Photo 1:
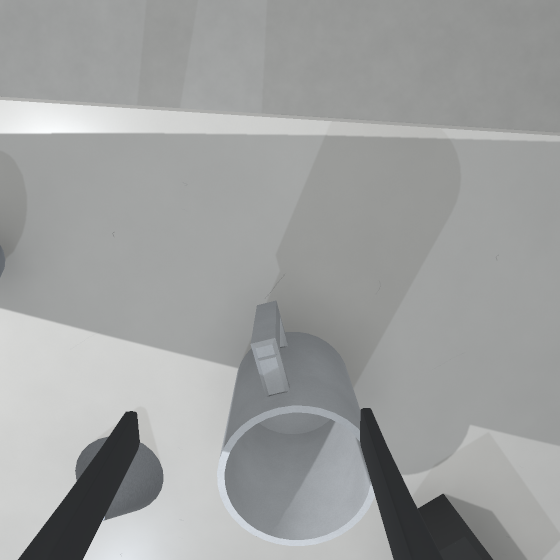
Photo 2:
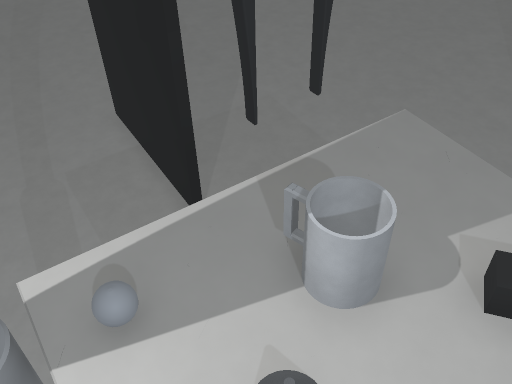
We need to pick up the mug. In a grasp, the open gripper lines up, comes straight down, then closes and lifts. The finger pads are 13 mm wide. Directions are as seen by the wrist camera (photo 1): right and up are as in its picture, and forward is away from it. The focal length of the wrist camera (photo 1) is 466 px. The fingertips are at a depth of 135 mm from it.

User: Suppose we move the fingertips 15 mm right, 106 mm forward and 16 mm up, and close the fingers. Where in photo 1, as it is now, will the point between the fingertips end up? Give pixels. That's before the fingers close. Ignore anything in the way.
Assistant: (291, 330)

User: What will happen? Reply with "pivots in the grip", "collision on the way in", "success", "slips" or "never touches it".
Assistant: success

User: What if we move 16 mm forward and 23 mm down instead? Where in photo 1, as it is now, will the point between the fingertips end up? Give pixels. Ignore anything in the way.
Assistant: (252, 482)

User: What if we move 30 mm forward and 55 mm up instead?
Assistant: (254, 244)
